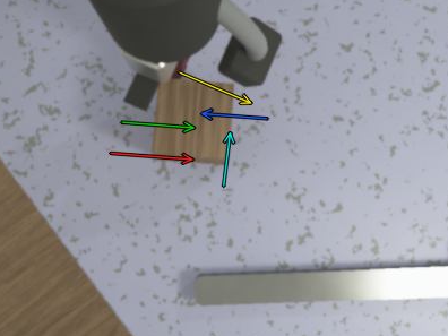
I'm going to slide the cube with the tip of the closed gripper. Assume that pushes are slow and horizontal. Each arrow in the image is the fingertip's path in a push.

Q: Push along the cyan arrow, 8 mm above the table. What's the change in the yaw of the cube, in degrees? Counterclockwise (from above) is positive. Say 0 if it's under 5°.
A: 44
